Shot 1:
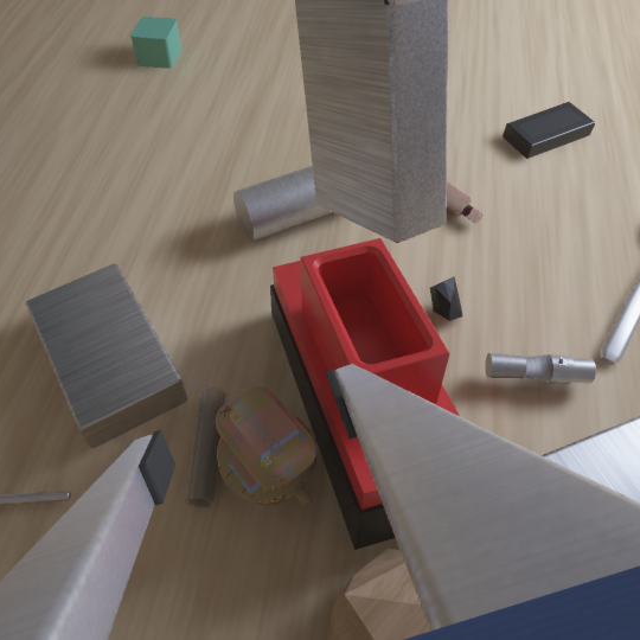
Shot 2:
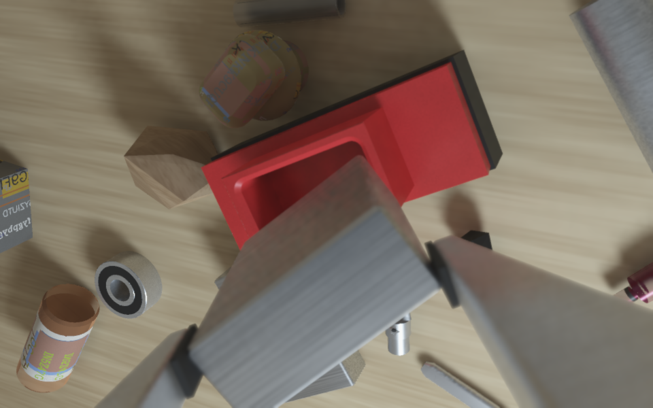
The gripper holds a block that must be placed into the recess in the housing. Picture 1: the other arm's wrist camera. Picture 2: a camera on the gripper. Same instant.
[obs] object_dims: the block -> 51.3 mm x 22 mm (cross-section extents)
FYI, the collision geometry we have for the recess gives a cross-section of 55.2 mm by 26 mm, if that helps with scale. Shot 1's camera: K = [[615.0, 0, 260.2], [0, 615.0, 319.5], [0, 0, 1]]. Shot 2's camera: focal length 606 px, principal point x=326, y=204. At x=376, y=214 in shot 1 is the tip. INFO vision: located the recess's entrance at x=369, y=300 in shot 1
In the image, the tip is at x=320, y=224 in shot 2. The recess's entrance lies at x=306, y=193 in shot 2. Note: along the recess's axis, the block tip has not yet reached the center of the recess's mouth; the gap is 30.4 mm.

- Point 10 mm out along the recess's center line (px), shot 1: x=371, y=282
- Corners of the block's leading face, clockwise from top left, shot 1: x=317, y=205, x=359, y=190, x=445, y=224, x=397, y=243
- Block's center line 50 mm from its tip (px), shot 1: x=369, y=71
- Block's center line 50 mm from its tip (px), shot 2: x=316, y=269
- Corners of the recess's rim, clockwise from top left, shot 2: x=235, y=185, x=356, y=138, x=382, y=202, x=262, y=242
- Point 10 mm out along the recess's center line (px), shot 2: x=297, y=201
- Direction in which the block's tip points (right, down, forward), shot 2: [0.01, -0.20, 0.98]
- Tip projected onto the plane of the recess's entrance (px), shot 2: x=344, y=197
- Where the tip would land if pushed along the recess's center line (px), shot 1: x=371, y=272

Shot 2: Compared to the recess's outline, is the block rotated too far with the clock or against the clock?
against

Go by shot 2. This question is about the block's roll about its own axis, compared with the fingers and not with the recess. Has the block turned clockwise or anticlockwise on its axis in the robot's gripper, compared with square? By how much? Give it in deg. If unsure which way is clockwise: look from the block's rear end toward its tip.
Anticlockwise, 18°

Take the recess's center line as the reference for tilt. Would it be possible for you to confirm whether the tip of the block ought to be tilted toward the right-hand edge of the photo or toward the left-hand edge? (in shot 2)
It ought to be tilted toward the right-hand edge.

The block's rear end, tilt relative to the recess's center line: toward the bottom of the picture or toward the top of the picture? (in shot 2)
Up

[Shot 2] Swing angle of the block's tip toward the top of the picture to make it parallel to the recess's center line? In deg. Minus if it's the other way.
7

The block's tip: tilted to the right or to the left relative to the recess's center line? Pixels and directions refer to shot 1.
Right

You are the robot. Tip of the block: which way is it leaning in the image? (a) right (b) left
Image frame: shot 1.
a

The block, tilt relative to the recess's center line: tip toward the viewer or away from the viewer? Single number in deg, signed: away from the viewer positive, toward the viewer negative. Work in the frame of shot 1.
-17

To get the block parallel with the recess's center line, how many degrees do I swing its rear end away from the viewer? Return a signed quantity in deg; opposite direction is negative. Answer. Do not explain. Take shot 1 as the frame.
-17
